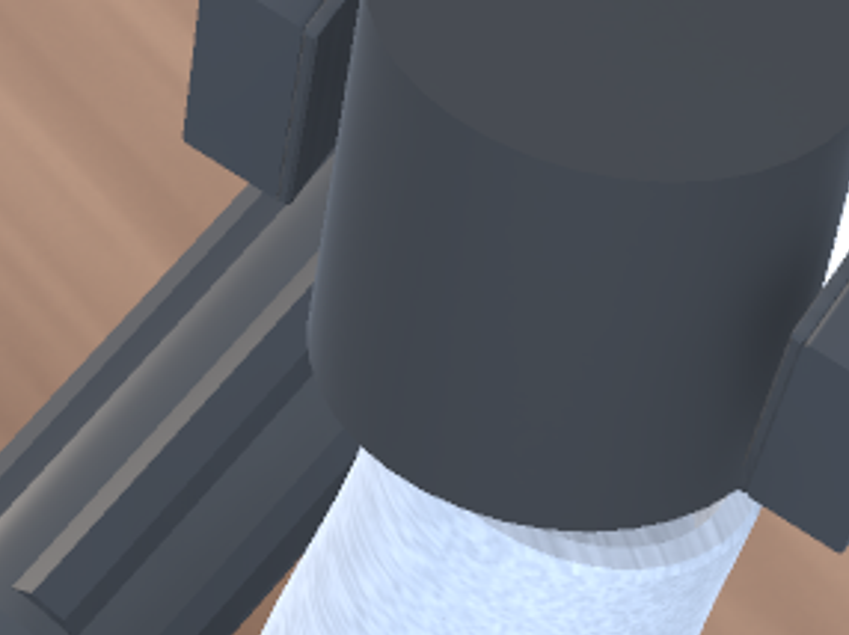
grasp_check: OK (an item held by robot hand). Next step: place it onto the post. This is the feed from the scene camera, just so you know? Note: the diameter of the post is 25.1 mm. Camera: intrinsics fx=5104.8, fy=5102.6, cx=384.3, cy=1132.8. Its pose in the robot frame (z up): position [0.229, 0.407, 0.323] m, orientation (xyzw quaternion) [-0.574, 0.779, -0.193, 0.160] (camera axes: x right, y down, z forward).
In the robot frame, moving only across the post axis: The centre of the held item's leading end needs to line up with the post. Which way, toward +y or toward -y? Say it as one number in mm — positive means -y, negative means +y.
3.6
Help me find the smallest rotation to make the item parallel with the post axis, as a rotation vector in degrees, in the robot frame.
[6, -7, -2]
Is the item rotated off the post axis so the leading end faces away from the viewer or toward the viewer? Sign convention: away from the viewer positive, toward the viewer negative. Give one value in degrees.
-2
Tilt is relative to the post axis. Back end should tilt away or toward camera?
toward
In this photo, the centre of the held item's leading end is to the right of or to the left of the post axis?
left
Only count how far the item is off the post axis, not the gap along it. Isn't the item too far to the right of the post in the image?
No
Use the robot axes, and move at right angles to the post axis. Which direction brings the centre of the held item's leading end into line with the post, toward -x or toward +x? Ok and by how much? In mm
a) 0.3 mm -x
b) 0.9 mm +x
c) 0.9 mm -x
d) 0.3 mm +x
c
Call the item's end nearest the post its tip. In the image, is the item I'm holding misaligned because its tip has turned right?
Yes
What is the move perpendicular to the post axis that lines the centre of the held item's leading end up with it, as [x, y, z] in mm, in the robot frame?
[-0.9, -3.6, -1.1]
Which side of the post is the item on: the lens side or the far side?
the lens side
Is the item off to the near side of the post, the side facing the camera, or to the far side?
near
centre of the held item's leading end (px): (549, 361)
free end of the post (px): (584, 421)
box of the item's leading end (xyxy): [307, 198, 790, 535]
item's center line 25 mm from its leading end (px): (616, 47)
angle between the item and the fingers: 71°
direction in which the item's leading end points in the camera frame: [-0.13, 0.62, 0.77]
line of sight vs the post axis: 45°
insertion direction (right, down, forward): [-0.26, 0.54, 0.80]
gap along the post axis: 5.0 mm
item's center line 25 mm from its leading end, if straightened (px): (673, 79)
